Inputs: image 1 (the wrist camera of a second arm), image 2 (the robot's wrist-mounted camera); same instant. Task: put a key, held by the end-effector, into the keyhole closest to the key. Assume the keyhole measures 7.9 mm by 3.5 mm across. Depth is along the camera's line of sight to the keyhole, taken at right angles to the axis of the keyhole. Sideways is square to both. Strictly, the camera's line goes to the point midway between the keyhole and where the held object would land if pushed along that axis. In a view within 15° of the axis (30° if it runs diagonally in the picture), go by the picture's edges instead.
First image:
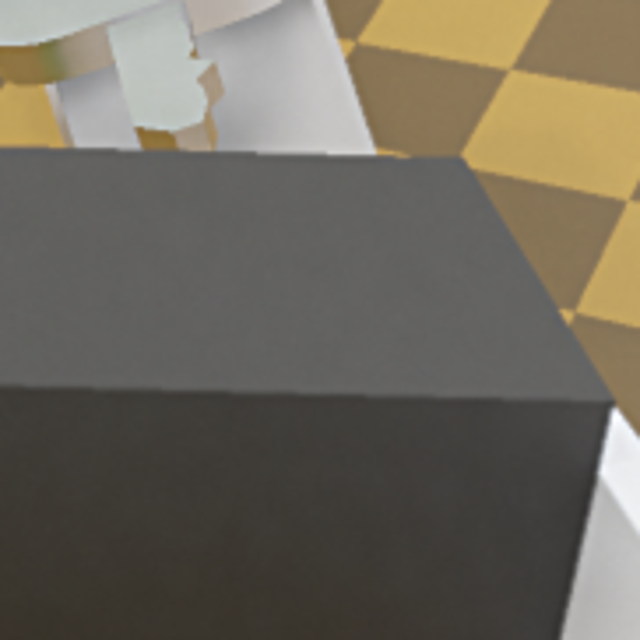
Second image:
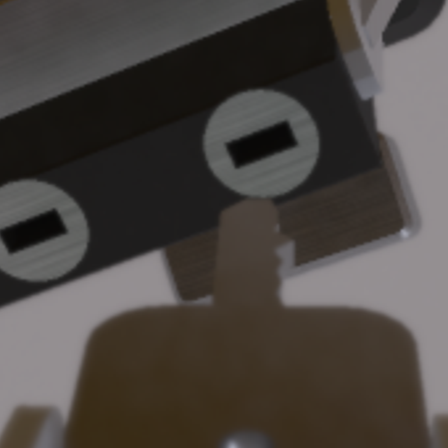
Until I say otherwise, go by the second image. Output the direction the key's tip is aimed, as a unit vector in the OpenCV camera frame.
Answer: [0.01, -0.50, 0.86]

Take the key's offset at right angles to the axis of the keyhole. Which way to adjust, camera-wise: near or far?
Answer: Far.

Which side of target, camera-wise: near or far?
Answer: Near.

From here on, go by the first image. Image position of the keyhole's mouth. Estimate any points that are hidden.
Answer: [233, 276]

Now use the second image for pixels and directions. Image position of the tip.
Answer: [259, 211]

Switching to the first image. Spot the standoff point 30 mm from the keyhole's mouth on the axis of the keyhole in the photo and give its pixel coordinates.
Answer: [166, 77]

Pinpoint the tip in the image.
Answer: [193, 143]

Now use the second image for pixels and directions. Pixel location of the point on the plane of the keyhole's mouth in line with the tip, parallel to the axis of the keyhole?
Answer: [264, 111]

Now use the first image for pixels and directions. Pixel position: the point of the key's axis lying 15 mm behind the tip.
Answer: [166, 62]

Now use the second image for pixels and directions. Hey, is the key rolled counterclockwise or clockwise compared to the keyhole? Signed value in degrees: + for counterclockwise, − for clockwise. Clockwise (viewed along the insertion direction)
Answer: -22.5

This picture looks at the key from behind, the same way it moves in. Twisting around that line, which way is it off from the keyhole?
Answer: Clockwise.

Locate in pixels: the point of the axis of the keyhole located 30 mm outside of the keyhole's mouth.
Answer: [255, 263]

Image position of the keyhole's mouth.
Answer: [261, 144]

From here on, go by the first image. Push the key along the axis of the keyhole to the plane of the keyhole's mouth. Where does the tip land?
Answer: [257, 331]

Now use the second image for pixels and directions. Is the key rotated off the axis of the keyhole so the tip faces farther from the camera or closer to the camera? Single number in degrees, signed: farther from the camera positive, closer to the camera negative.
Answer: 0.0

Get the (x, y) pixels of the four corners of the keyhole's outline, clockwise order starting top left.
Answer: [223, 143], [287, 119], [299, 145], [235, 169]

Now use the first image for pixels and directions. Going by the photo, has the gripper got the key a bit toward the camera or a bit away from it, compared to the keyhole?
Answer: A bit away from the camera, 4.0 mm.
